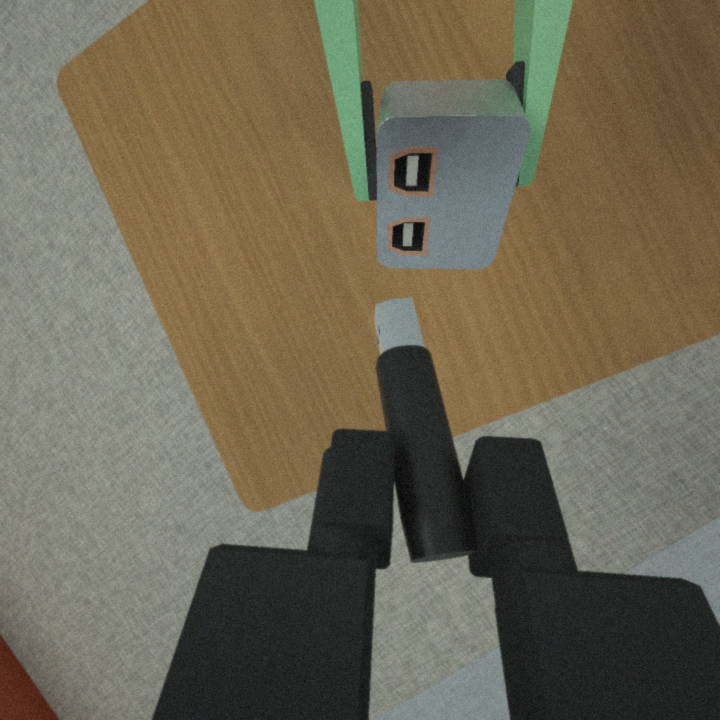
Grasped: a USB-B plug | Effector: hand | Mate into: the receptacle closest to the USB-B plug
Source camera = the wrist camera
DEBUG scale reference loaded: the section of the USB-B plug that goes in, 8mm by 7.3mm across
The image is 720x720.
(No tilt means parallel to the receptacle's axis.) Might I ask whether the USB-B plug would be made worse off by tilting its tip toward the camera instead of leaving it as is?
Yes

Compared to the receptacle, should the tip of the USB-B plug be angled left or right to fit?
Right.

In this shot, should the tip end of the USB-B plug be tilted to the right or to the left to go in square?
It should be tilted to the right.

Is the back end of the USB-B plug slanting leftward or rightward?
It slants rightward.

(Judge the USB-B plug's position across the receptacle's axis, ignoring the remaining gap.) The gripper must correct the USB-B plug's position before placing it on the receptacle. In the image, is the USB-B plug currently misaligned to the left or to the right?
To the left

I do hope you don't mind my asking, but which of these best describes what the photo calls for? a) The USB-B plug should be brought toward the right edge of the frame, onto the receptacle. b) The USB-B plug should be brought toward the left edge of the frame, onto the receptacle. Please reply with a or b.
a

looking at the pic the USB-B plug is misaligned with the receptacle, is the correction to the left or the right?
to the right
